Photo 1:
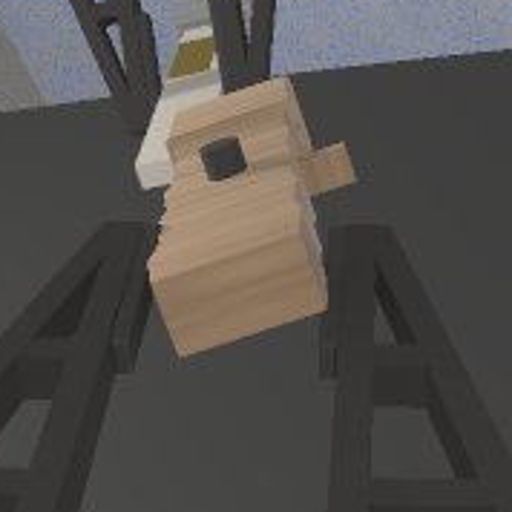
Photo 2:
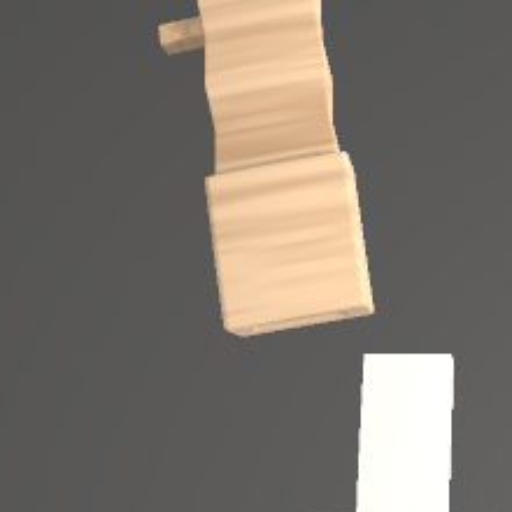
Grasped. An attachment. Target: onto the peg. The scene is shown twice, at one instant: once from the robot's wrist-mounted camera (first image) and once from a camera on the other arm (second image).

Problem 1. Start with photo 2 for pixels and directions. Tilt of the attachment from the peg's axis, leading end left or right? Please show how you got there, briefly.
Leading end at [301, 321]
30 mm back along its center line: [274, 119]
If it were straight, that would be at [317, 132]
The difference has a component of 41.8 px left
At about 6.81 px/mm, that's 41.8 / 6.81 = 6.1 mm
Its tail end leans asin(6.1 / 30) = 12° that way, so its leading end points right
=> Right
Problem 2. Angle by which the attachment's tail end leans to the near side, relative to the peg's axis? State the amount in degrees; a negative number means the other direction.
11
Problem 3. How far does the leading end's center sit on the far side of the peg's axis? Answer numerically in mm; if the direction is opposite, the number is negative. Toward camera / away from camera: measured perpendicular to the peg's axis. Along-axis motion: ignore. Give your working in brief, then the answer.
Photo 2: leading end at [301, 321], peg at [409, 357]
Photo 1: leading end at [241, 128], peg at [172, 170]
Let g be the gap along the axis, d the offset away from photo 2's camera, and s the offset to the right in photo 2
s ≈ -15.6 mm
In photo 2 it looks 4.6 mm out along the axis: 0.96 g - 0.28 d - 0.01 s = 4.6
In photo 1 it looks -10.0 mm out along the axis: 0.5 g + 0.63 d + 0.59 s = -10.0
Solving: g = 3.5 mm, d = -4.0 mm
=> -4.0
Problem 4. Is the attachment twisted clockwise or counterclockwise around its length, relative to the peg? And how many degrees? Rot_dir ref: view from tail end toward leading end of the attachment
Counterclockwise, 4 degrees
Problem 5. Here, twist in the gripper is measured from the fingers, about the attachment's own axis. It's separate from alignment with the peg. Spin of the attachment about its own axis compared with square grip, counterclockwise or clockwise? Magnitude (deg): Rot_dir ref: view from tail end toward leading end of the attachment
Counterclockwise, 18 degrees
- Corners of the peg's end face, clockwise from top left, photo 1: [134, 166], [203, 151], [211, 174], [143, 189]
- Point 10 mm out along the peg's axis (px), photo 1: [163, 199]
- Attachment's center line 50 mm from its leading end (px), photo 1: [240, 205]
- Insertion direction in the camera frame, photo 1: [0.00, -0.55, 0.84]
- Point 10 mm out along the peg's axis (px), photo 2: [412, 292]
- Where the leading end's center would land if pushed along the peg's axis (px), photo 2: [299, 345]
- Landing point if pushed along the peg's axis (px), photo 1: [243, 118]
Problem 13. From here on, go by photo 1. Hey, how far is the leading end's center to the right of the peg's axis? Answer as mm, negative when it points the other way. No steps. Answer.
9.3
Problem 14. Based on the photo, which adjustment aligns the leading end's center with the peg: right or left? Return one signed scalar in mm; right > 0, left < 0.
-9.3
